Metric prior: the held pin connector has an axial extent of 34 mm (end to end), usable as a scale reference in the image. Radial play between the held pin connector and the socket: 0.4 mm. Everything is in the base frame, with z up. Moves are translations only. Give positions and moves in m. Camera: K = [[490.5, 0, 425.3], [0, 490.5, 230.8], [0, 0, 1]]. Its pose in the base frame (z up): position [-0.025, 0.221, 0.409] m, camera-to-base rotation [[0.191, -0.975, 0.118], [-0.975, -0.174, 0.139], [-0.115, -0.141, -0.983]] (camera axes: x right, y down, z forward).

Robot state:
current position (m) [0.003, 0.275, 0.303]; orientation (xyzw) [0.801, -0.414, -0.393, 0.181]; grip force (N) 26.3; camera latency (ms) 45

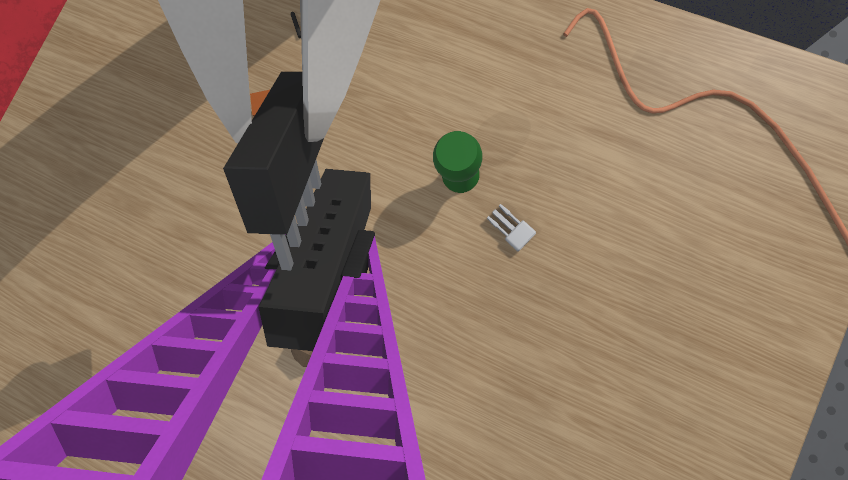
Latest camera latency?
45 ms
